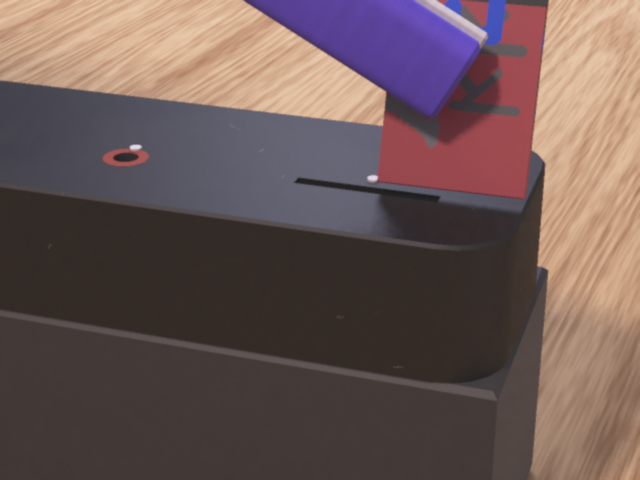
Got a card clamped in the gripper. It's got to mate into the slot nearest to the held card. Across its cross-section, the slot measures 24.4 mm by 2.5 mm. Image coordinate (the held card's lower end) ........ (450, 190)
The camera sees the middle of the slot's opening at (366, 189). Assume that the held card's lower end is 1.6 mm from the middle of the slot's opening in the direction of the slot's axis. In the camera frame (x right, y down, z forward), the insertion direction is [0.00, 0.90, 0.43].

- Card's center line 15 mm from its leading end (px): (460, 96)
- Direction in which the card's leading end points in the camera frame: [-0.10, 0.99, 0.11]
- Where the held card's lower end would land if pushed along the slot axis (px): (450, 199)
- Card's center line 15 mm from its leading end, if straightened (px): (454, 102)
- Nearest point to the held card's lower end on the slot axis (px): (366, 180)
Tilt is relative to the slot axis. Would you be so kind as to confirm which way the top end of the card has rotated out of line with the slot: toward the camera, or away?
Away
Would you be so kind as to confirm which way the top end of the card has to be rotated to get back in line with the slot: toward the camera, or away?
Toward
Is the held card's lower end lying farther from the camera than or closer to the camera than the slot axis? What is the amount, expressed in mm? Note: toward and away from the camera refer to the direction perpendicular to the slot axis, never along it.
3 mm closer
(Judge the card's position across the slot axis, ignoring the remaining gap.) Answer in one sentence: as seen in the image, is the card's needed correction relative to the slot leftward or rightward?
Its needed correction is leftward.
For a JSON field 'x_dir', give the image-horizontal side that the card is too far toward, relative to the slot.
right
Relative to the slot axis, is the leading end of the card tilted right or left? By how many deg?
4.1° left
